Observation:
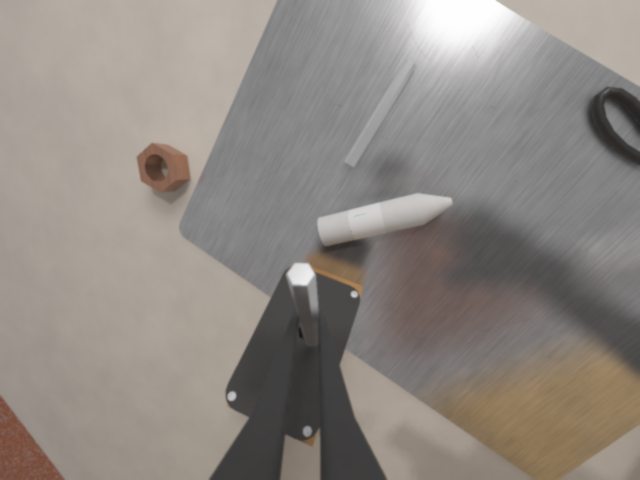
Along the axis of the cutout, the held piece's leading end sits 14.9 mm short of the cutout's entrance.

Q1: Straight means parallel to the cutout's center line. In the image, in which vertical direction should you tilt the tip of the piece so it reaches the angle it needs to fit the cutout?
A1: Up

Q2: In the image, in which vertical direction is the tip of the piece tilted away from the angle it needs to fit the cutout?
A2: Down

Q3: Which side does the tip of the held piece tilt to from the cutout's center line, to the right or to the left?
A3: right

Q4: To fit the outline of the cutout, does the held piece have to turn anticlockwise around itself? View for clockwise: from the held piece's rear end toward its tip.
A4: no

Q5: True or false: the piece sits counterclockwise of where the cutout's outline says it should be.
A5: True.

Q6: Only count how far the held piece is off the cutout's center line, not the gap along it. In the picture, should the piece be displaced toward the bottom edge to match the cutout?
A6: No

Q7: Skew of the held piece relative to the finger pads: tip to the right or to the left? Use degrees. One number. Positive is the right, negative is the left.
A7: +3.9

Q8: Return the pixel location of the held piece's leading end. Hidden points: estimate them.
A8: (312, 339)

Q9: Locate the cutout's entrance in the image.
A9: (306, 331)

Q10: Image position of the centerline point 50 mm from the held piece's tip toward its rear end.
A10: (307, 310)

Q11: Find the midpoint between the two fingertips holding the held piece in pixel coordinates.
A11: (308, 313)

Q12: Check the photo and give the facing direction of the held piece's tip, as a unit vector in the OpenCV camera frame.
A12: [0.02, 0.53, 0.85]

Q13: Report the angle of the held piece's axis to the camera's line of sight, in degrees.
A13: 13.2°

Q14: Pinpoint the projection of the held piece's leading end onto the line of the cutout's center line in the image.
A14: (306, 325)

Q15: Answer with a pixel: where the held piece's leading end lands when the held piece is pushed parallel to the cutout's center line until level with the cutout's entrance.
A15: (311, 344)
